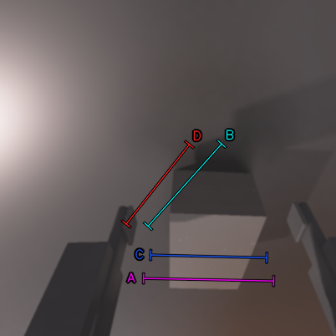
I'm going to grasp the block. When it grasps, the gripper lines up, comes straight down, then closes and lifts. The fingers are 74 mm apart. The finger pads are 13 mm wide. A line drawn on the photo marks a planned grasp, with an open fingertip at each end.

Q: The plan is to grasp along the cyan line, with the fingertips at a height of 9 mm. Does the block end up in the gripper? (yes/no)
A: no
